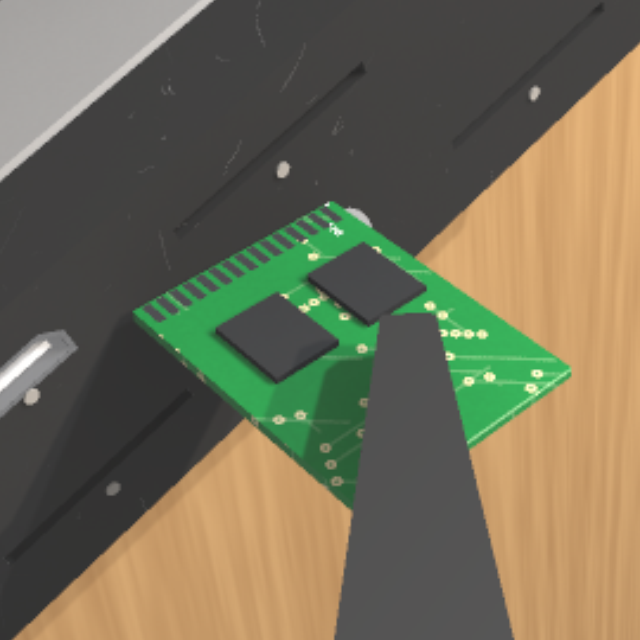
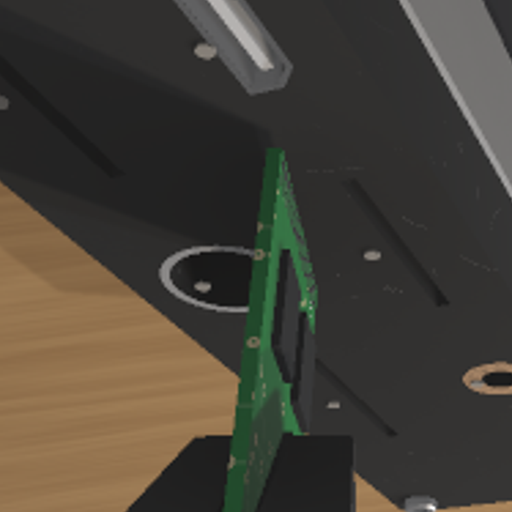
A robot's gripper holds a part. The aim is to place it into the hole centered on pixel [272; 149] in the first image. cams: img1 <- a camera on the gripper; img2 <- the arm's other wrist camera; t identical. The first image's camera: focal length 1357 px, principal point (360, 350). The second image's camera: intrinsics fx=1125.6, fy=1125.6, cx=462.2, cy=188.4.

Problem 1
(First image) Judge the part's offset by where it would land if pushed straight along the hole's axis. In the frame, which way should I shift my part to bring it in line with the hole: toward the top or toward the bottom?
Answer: top
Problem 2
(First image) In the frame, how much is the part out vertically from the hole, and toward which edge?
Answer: 14 mm, toward the bottom edge
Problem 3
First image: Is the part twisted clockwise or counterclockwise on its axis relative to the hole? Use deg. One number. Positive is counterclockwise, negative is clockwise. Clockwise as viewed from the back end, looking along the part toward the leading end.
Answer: -19
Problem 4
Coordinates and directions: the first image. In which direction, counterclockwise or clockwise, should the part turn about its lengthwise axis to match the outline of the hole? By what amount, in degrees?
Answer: 19° counterclockwise
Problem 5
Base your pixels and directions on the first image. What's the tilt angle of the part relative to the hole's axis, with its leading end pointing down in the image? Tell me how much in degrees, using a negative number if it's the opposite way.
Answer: 0
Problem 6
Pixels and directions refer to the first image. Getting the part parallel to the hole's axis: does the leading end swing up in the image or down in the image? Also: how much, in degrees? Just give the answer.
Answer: 0°
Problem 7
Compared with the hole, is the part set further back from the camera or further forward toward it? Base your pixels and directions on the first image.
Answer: Further back
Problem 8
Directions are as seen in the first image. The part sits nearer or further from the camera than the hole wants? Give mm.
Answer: Further, 5 mm.
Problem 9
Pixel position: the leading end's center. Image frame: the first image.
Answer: (236, 257)
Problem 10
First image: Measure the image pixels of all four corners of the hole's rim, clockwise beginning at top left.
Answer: (173, 230), (362, 61), (366, 72), (179, 240)
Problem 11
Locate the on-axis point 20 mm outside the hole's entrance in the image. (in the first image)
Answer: (382, 225)
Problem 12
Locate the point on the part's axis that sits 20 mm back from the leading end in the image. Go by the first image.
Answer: (341, 339)
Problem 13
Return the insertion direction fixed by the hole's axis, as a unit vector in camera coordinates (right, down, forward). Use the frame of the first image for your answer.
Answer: [-0.67, -0.52, 0.54]
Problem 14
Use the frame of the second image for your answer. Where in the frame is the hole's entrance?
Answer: (400, 248)
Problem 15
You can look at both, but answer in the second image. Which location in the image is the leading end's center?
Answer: (294, 224)
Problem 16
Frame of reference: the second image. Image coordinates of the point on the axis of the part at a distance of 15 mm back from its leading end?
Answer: (283, 337)
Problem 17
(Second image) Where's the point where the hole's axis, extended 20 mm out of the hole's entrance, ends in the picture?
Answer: (394, 395)
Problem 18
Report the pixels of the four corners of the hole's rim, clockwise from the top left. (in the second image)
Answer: (339, 181), (355, 178), (450, 304), (437, 306)
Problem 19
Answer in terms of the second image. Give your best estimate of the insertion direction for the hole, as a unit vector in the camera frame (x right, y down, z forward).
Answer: [0.00, -0.83, 0.56]
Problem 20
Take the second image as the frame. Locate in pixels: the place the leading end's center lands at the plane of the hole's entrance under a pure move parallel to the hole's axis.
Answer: (295, 215)
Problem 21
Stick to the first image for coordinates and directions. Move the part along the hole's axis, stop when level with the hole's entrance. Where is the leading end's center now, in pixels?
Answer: (230, 252)
